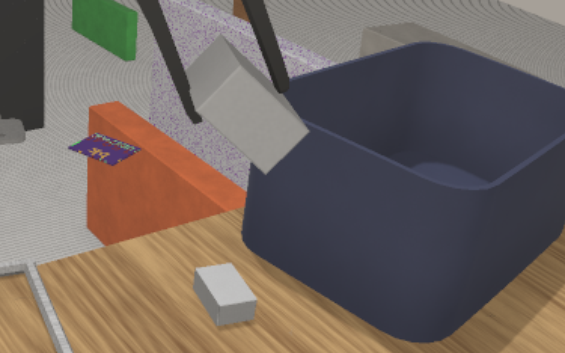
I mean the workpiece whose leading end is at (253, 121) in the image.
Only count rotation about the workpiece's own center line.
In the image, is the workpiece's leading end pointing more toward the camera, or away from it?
Toward

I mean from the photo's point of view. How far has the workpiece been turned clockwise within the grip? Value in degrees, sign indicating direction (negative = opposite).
-27

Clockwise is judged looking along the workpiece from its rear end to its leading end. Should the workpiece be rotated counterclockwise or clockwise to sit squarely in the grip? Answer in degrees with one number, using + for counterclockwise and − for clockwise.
27
